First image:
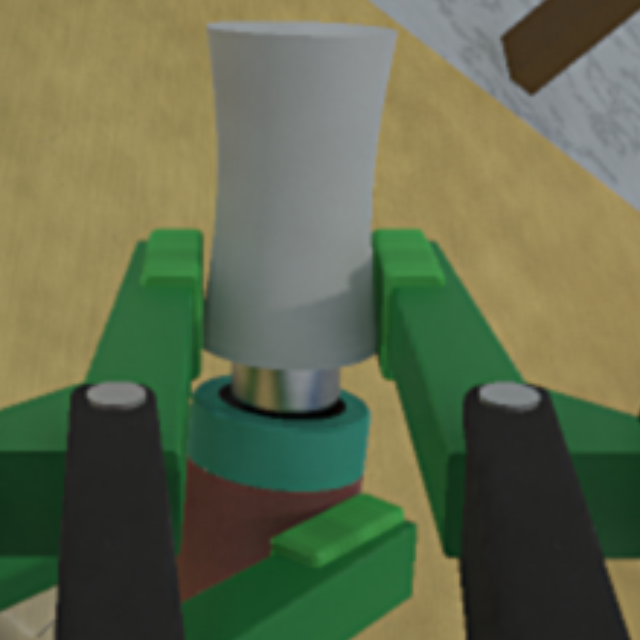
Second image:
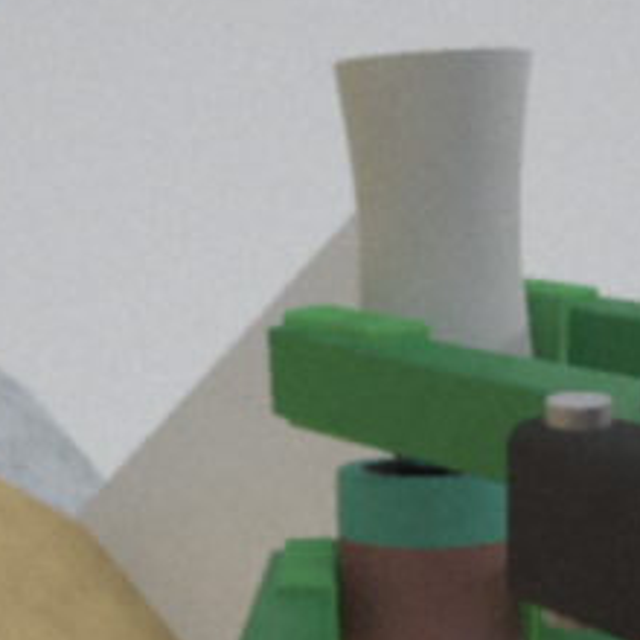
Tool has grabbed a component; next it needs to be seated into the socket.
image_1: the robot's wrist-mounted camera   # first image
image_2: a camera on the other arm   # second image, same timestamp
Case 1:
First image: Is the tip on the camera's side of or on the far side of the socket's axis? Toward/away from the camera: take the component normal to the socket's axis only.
camera's side
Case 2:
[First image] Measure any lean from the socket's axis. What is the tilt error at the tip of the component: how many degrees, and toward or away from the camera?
2° away from the camera
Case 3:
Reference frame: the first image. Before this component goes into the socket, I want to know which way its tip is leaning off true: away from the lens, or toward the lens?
Away from the lens
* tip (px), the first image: (285, 394)
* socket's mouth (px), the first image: (282, 399)
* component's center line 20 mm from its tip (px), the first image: (293, 218)
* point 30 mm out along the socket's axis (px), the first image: (312, 137)
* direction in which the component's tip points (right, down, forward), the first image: [-0.03, 0.97, 0.24]
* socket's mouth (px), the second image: (428, 466)
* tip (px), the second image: (448, 454)
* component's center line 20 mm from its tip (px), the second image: (440, 265)
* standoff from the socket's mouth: 1.6 mm
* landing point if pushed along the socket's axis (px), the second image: (448, 469)
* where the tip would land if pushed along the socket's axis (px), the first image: (283, 407)
